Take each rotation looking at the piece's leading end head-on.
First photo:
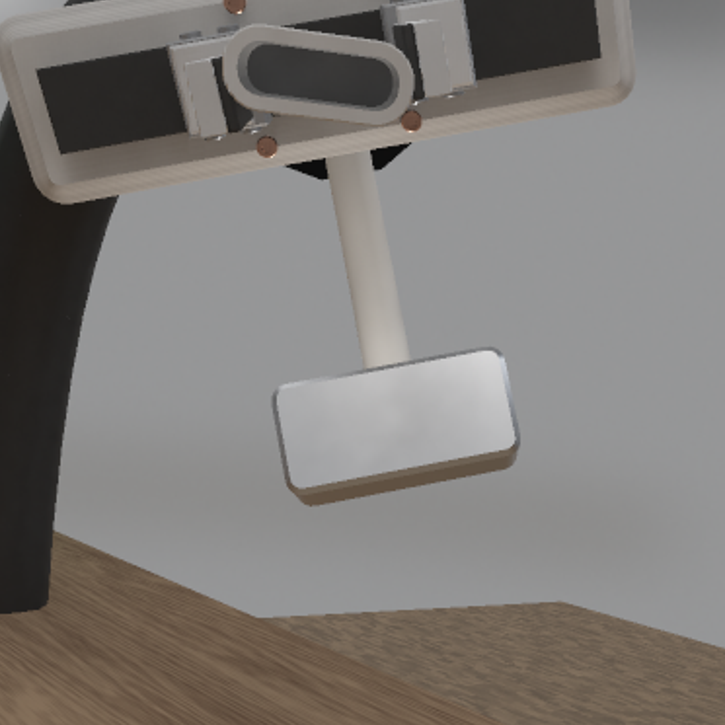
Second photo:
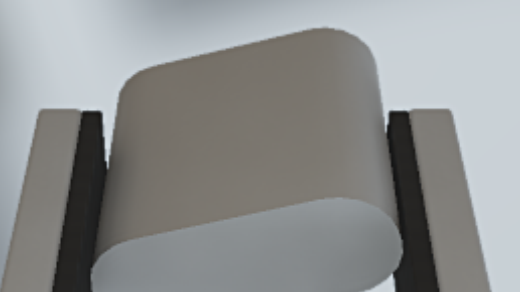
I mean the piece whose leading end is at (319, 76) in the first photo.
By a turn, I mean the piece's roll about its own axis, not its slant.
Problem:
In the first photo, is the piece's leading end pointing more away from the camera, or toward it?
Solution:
toward

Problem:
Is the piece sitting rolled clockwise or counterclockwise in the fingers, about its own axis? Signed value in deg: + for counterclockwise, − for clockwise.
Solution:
-17
